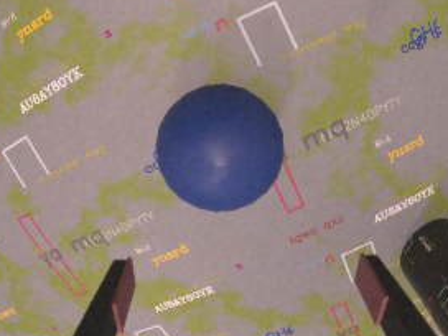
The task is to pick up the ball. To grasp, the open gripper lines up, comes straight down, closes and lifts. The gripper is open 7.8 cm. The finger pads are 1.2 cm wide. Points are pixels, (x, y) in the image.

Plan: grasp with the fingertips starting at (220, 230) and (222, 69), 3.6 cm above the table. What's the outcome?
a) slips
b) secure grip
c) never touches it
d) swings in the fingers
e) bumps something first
b
